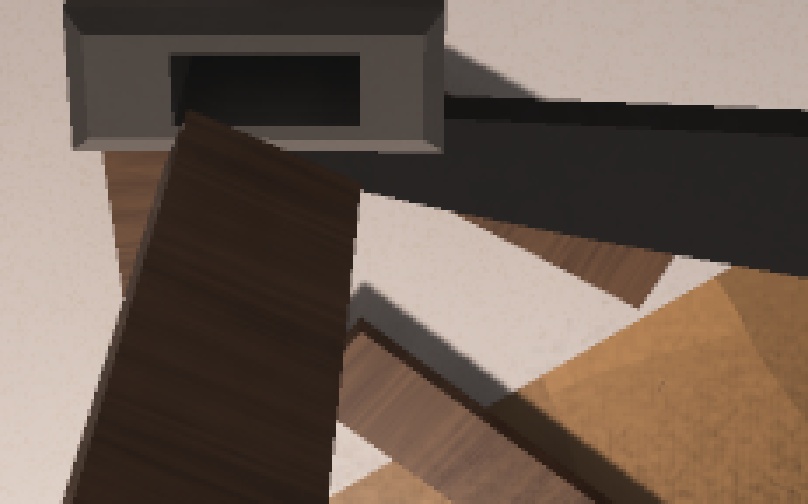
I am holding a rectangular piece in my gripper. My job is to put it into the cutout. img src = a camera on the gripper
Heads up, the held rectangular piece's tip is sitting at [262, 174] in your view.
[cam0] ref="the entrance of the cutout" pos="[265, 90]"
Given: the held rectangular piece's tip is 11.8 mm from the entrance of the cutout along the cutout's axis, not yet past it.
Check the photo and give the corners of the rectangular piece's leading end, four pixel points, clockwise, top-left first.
[188, 108], [361, 182], [334, 238], [163, 166]
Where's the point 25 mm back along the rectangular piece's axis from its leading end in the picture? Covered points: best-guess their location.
[241, 281]
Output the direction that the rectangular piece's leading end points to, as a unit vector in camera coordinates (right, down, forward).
[0.03, -0.51, 0.86]
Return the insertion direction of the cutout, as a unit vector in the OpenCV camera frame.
[0.01, -0.48, 0.88]
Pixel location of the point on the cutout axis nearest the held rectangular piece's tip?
[259, 129]
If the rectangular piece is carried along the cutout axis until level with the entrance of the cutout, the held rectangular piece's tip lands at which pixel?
[269, 134]
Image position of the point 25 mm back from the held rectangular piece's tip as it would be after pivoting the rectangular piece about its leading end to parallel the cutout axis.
[246, 274]
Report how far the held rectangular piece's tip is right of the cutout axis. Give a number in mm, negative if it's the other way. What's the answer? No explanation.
+1.2
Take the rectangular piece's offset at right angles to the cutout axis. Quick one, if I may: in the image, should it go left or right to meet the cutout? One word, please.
left
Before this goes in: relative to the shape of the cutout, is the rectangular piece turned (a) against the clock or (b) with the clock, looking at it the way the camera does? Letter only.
b
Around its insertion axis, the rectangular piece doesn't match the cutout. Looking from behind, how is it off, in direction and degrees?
Clockwise by 24°
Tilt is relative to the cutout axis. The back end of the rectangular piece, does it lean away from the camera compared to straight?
Yes
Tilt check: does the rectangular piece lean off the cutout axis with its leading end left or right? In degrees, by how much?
1° right
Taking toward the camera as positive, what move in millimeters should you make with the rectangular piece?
4.9 mm
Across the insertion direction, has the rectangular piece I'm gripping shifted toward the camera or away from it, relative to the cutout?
It has shifted away from the camera.
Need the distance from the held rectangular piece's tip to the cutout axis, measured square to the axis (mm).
5.0
